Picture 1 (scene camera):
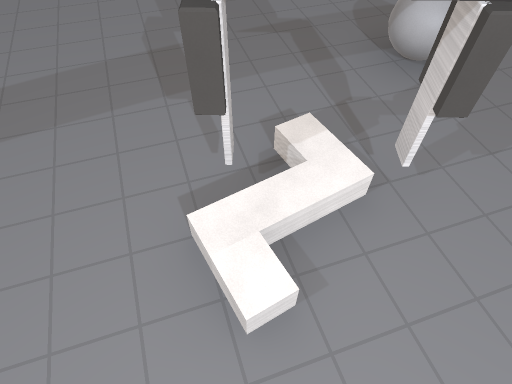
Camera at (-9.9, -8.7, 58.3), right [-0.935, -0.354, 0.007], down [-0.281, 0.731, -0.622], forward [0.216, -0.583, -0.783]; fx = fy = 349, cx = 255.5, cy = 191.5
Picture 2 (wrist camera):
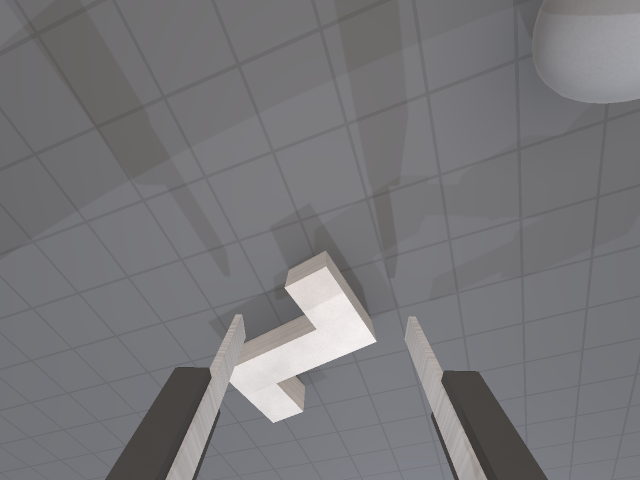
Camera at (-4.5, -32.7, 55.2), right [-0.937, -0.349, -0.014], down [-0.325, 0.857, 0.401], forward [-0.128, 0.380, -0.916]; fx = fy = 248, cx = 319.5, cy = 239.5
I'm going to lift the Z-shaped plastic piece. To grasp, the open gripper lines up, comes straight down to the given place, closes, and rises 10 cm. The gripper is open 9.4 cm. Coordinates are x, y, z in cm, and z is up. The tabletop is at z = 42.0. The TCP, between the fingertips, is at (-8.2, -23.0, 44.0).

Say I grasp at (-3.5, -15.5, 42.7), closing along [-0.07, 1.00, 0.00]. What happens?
It slips out as the fingers close.
